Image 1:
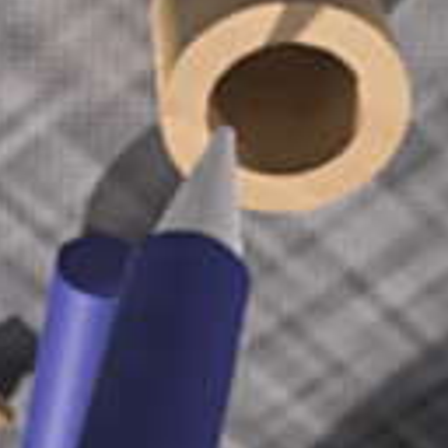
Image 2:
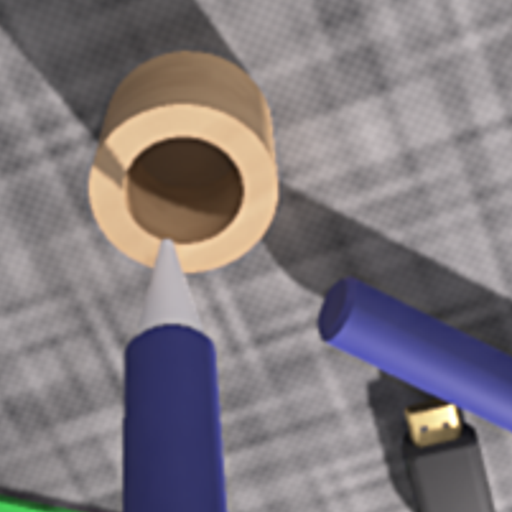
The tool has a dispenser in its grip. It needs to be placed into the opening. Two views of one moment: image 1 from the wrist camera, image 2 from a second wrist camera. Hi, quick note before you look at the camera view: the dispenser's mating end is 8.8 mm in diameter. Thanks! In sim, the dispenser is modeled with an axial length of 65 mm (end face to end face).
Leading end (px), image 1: (224, 132)
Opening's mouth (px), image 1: (285, 110)
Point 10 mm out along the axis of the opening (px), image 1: (300, 175)
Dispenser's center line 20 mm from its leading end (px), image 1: (182, 303)
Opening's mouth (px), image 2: (183, 191)
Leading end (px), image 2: (166, 243)
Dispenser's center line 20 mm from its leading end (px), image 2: (170, 377)
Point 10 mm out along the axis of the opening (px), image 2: (180, 230)
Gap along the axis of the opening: 3.2 mm
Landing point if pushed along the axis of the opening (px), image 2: (167, 231)
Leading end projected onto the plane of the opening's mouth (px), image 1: (221, 112)

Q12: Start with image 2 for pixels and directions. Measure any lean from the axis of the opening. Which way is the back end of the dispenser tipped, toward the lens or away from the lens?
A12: Away from the lens

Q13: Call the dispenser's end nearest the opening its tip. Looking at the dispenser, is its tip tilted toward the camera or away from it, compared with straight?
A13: toward

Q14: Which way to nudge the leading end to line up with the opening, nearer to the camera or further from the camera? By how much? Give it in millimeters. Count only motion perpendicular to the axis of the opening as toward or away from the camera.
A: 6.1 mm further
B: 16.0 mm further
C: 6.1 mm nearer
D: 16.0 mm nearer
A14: C

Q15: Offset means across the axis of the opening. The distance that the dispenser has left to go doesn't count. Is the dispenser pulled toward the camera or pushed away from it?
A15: pushed

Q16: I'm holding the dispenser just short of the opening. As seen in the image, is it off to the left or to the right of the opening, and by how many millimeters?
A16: To the left, 1.6 mm
